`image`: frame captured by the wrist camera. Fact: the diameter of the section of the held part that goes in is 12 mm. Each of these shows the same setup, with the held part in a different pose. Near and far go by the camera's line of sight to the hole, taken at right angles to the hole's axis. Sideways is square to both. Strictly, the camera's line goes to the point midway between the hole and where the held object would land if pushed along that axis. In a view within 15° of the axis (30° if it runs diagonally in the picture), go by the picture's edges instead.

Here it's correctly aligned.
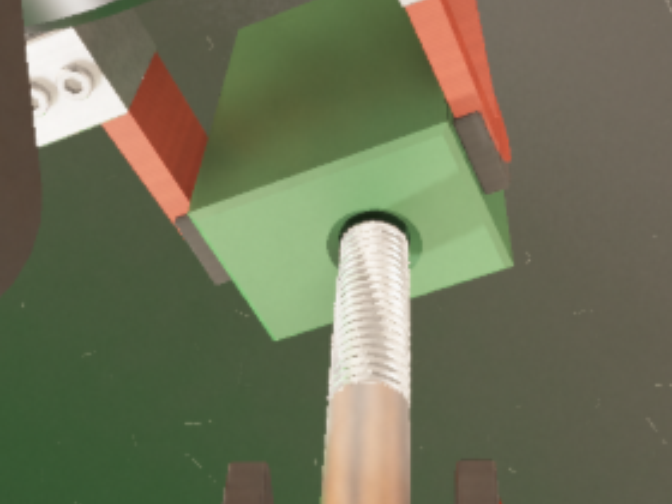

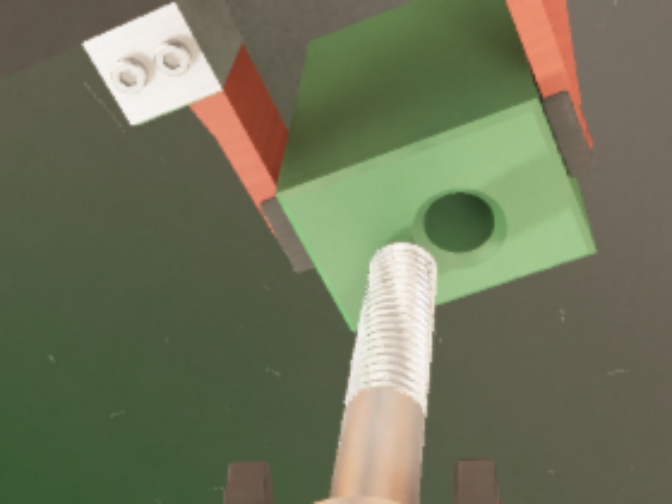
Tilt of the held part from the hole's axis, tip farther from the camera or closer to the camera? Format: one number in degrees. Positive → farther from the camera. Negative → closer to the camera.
-0.3
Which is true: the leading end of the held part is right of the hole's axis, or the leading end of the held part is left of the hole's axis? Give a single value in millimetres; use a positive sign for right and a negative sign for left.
-9.9
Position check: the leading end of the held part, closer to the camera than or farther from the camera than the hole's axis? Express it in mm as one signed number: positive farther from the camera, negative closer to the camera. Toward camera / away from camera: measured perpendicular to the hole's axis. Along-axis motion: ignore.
6.5
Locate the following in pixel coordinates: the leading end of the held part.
(403, 268)
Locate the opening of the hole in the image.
(459, 229)
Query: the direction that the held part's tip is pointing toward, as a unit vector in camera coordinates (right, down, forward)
[0.07, -0.52, 0.85]

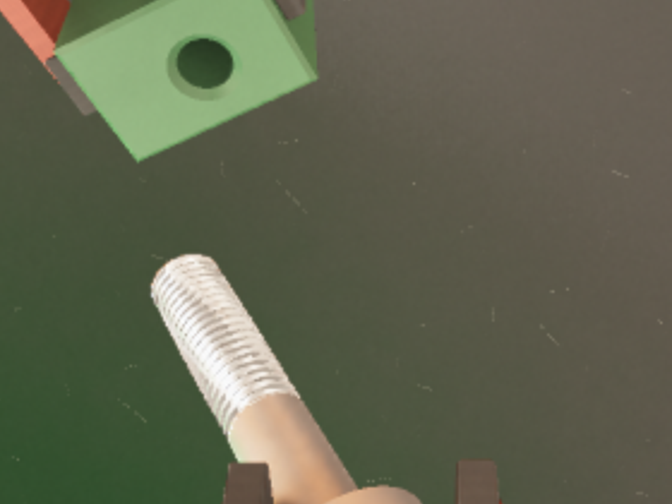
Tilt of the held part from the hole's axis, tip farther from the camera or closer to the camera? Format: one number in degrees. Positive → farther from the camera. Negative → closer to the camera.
7.1
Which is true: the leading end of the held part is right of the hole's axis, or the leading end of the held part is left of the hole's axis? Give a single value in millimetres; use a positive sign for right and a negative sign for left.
1.2
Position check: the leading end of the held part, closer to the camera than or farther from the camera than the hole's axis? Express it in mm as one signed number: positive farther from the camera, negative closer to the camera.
3.3
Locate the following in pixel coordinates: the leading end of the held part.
(185, 282)
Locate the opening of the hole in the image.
(204, 68)
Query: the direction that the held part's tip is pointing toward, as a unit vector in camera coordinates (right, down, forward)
[-0.48, -0.49, 0.73]

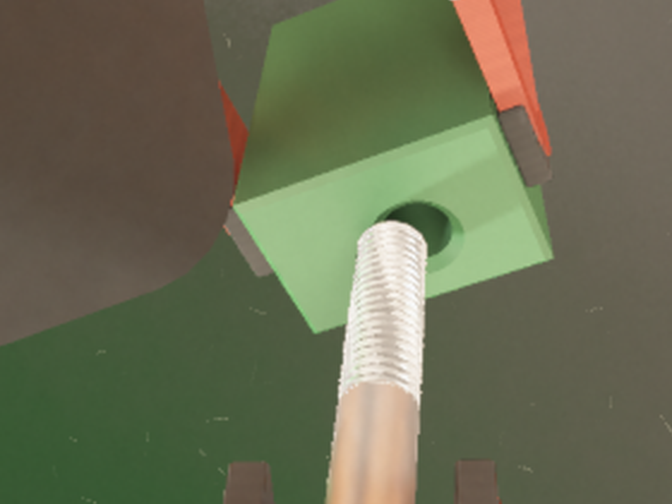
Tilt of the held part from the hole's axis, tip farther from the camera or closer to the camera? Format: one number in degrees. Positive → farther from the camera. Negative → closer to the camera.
0.0
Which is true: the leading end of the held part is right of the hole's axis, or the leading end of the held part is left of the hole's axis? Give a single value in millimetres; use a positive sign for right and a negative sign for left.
-4.3
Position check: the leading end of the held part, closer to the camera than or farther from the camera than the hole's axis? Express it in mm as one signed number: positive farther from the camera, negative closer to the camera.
0.0
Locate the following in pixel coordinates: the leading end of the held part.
(392, 246)
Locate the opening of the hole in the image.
(417, 238)
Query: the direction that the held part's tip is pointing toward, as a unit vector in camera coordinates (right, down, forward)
[0.04, -0.59, 0.80]

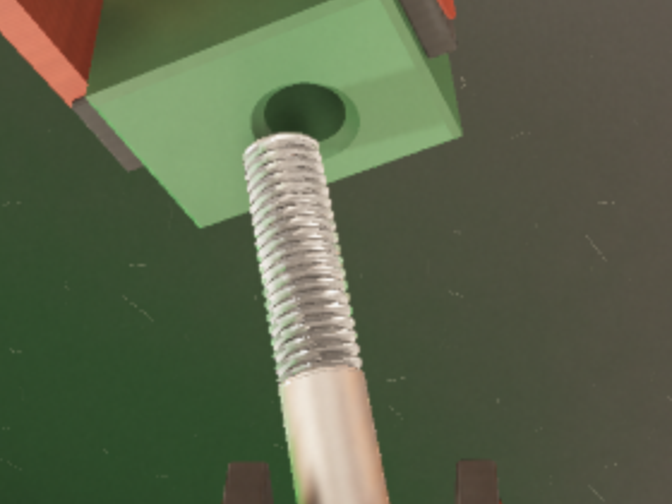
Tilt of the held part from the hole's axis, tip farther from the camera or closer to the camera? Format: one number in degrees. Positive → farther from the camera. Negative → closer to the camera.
-15.5
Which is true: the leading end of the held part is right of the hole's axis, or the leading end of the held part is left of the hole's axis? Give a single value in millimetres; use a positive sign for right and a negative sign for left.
-3.7
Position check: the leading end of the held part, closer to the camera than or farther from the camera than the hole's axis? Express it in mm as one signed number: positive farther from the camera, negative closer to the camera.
3.6
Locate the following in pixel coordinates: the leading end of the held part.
(281, 151)
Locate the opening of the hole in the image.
(305, 123)
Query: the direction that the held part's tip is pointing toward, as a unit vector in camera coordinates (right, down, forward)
[-0.21, -0.87, 0.44]

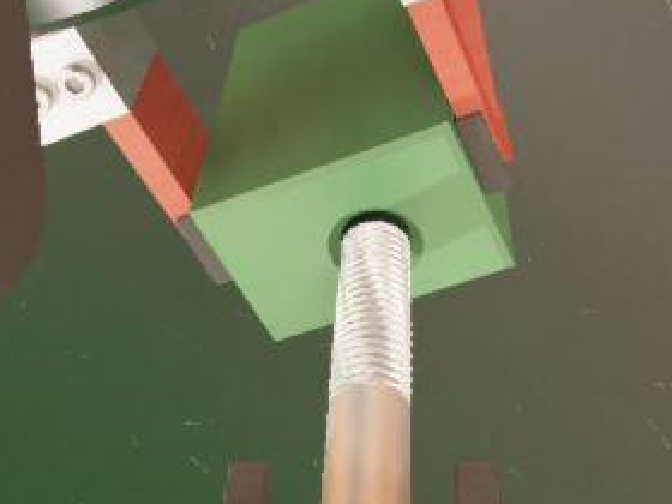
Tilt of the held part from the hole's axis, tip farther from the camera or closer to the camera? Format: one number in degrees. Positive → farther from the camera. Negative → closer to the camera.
0.0
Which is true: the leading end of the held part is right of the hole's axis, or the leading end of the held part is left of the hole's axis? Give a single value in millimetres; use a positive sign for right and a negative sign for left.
0.1
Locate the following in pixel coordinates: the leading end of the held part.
(375, 246)
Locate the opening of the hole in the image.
(375, 246)
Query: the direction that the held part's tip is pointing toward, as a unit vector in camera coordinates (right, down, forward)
[0.00, -0.59, 0.80]

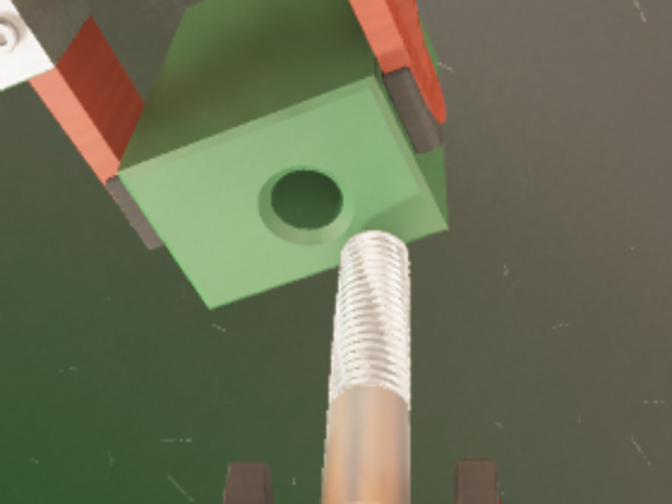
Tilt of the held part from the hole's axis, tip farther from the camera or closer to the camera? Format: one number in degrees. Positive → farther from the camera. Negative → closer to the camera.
0.0
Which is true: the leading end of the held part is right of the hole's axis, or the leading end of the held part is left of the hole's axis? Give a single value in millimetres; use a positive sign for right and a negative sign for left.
12.4
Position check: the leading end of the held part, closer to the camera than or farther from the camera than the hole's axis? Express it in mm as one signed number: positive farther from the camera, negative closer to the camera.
7.4
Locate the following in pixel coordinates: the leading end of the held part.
(374, 256)
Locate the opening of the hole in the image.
(306, 207)
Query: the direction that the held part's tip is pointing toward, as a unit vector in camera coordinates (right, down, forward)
[-0.01, -0.56, 0.83]

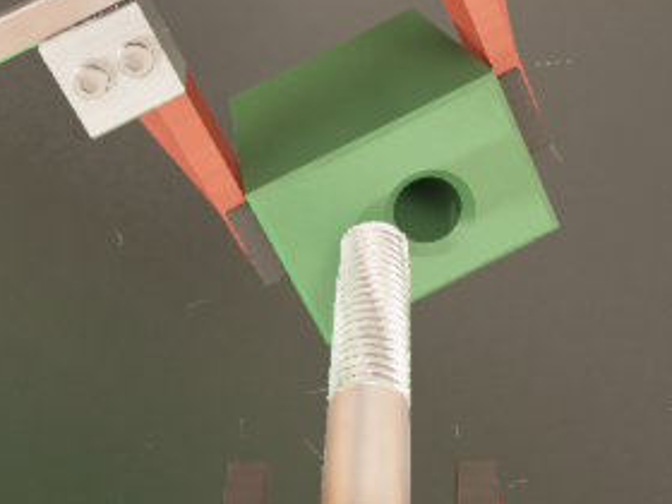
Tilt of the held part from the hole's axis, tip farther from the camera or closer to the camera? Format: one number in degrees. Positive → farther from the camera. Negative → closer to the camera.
-10.3
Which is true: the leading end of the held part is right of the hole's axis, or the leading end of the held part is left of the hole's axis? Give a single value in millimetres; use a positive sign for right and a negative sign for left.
-11.2
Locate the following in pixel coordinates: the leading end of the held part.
(374, 246)
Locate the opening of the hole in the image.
(430, 214)
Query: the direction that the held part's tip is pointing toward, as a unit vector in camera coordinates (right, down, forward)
[-0.01, -0.59, 0.80]
